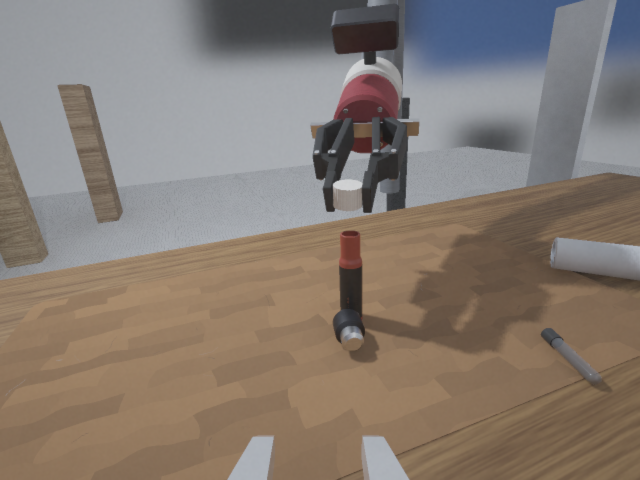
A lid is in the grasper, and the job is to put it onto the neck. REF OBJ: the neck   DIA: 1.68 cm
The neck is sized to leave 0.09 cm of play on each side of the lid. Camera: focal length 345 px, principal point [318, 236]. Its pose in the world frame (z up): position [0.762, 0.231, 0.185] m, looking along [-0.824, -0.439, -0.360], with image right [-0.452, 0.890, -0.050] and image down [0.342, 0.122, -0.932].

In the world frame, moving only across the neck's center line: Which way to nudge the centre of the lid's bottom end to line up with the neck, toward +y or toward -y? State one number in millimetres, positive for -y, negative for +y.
-3
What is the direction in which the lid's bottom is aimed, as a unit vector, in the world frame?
[-0.12, -0.08, -0.99]
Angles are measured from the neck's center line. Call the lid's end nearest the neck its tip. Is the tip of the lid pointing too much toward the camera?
No
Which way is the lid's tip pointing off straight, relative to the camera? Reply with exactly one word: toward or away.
away
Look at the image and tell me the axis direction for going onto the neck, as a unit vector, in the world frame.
[0.00, 0.00, -1.00]
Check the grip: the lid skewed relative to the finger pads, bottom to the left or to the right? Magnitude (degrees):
3° left
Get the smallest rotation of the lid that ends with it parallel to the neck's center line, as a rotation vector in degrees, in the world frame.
[5, -7, 0]
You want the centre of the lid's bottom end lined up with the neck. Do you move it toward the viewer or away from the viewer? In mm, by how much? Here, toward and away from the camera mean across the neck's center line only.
Can't tell exactly from this view: probably between 9 mm toward and 2 mm away. I'd look again from closer, or from another side.
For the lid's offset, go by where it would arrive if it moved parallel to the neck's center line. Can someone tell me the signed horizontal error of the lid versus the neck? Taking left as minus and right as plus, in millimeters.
-1 mm
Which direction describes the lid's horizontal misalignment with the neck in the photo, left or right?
Left
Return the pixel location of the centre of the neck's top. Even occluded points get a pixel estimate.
[350, 233]
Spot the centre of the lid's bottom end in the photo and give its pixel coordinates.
[347, 205]
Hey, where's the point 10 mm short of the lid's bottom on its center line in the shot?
[347, 193]
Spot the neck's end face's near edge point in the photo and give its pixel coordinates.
[350, 237]
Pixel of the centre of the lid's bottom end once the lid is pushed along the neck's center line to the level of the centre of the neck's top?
[348, 231]
